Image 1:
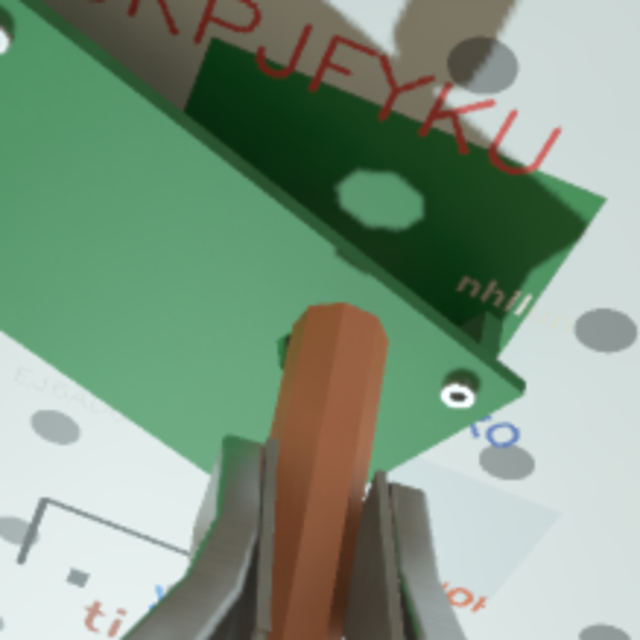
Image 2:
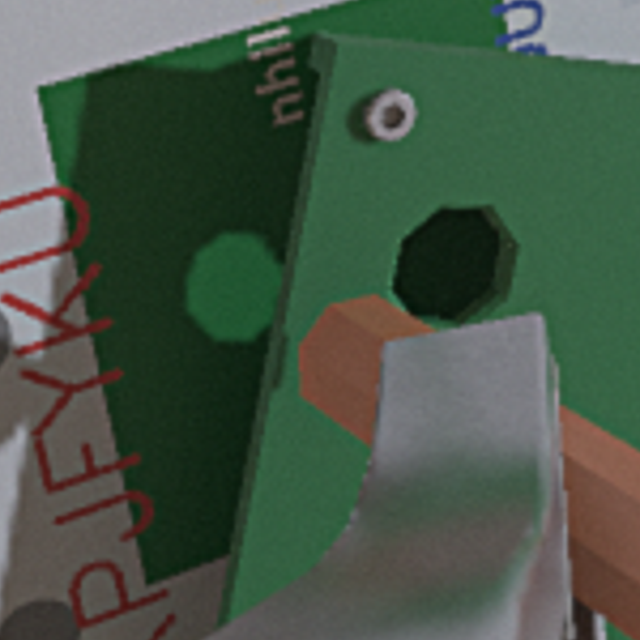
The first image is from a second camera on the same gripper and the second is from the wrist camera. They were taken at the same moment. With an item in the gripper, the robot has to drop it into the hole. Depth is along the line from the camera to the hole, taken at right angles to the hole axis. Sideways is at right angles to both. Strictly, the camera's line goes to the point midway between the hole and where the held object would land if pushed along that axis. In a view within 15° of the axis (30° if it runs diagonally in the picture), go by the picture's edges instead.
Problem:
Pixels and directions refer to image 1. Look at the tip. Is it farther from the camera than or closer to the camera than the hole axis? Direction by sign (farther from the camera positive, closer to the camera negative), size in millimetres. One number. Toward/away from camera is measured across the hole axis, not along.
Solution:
-12.4

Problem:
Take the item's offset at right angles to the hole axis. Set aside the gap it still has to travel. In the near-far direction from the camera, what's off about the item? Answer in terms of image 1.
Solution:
It's too near the camera.

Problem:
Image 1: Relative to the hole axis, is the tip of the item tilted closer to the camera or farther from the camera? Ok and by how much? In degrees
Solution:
4.7° closer

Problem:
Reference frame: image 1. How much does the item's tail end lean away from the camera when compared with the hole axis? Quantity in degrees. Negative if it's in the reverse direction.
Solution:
+4.7
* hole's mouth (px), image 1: (326, 359)
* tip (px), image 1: (341, 329)
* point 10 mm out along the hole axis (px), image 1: (309, 421)
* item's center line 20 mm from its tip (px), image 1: (313, 479)
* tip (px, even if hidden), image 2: (353, 356)
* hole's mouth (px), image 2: (454, 269)
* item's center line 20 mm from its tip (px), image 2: (473, 435)
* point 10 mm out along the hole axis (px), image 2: (506, 312)
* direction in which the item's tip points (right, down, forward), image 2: [-0.49, -0.16, 0.85]
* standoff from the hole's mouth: 6.2 mm
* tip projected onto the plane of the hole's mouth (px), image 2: (324, 328)
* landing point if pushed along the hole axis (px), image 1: (351, 291)
